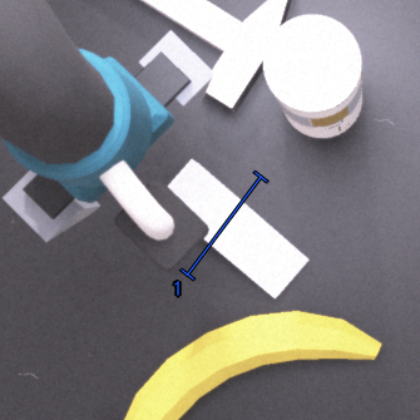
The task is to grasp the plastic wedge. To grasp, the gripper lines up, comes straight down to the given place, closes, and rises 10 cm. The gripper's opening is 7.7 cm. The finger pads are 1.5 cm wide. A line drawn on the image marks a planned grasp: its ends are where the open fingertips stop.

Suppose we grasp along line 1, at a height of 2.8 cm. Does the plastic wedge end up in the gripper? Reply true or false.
false
